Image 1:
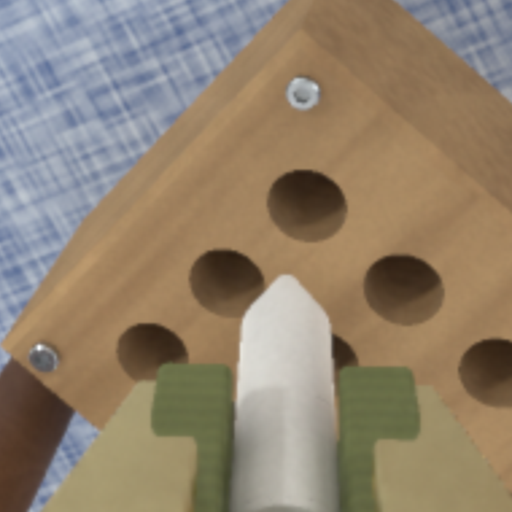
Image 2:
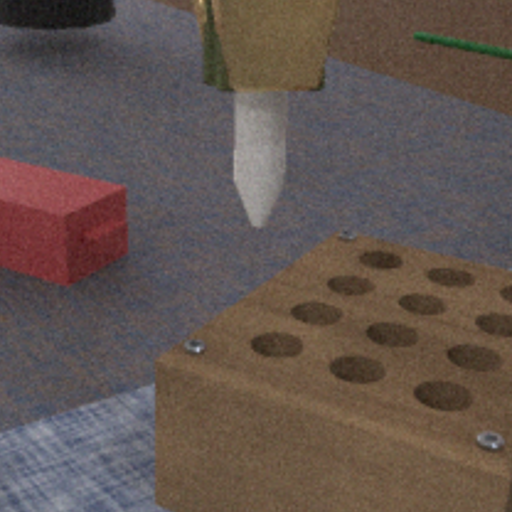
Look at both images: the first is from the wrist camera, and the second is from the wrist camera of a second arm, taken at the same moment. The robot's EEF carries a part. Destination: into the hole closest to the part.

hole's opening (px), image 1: (306,206)
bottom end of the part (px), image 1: (286,283)
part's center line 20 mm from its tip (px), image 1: (285,415)
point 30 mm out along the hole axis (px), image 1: (261,356)
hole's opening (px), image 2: (277,344)
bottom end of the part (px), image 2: (258,225)
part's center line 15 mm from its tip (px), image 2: (260,140)
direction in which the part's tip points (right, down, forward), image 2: [0.00, 0.94, 0.35]
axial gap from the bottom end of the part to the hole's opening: 23.8 mm
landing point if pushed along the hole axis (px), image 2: (252,342)
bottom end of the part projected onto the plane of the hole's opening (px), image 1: (318,174)
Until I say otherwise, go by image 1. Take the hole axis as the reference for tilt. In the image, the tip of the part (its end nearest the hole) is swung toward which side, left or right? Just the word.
left
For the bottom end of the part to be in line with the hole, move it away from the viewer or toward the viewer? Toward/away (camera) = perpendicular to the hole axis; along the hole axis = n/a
away
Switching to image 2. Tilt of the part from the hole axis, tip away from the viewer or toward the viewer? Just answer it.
toward
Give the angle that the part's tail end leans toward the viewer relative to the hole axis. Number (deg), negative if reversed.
-10
